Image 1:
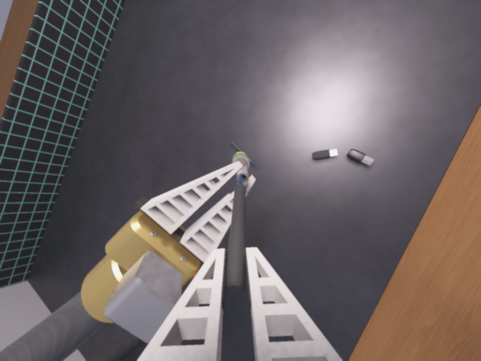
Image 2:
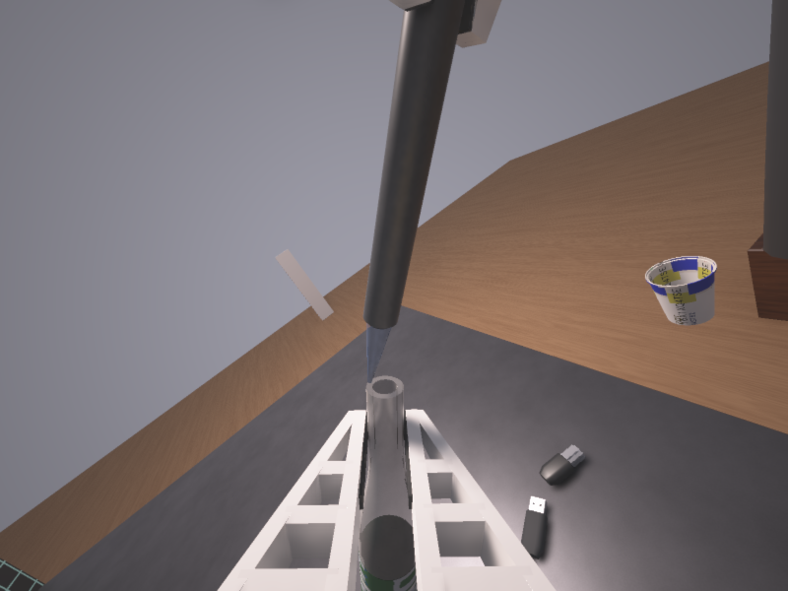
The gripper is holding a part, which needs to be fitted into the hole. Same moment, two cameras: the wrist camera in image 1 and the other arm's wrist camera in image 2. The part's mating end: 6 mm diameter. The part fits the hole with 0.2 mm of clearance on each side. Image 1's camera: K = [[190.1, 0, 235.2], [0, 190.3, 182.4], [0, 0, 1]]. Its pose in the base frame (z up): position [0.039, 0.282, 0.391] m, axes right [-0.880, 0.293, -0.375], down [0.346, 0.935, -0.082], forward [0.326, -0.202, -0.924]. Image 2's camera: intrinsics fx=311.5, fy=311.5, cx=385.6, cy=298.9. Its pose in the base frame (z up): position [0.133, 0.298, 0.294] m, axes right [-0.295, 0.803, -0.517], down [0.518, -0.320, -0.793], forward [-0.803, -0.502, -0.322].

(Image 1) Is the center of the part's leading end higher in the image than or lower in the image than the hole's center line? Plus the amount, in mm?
higher, 3.7 mm
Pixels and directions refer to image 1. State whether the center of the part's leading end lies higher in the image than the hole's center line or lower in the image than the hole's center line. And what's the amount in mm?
higher, 3.7 mm
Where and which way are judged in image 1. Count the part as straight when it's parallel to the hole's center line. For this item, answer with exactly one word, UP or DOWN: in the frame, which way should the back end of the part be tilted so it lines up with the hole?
UP
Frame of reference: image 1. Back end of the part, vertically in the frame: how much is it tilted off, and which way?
16°, down
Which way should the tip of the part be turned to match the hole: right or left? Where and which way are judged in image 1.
Left
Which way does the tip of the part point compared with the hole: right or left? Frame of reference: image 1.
Right
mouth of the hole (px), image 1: (243, 178)
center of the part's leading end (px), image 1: (240, 174)
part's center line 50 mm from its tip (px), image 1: (238, 218)
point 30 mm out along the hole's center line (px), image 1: (244, 190)
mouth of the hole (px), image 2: (384, 386)
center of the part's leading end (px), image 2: (369, 381)
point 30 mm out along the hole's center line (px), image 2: (381, 272)
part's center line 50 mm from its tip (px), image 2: (403, 181)
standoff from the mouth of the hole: 0.7 mm
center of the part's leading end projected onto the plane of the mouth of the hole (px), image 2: (369, 383)
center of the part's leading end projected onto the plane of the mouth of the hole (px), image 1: (240, 173)
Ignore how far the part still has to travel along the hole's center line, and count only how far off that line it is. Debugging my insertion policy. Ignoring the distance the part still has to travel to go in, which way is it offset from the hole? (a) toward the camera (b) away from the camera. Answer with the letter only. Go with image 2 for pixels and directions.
b
